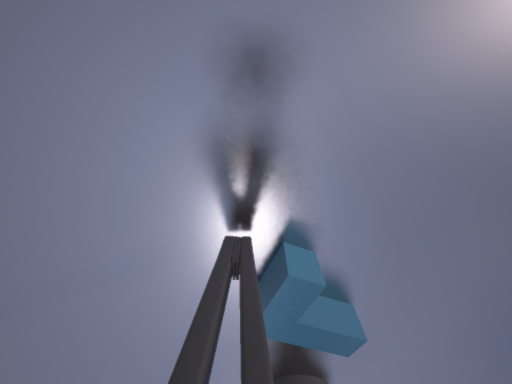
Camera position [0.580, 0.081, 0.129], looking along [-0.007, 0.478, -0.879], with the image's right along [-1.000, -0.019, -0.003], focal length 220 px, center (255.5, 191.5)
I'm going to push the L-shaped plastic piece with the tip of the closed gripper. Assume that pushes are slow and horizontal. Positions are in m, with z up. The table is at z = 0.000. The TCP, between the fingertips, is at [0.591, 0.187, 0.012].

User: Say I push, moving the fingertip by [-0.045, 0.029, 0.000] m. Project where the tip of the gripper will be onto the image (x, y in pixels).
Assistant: [298, 274]

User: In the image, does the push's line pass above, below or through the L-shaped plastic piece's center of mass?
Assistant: Above it

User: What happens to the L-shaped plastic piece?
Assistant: It slides, and turns clockwise by about 20° (seen from above).

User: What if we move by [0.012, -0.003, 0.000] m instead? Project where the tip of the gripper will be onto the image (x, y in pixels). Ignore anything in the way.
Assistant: [220, 241]

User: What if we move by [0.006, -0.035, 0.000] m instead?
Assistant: [227, 201]
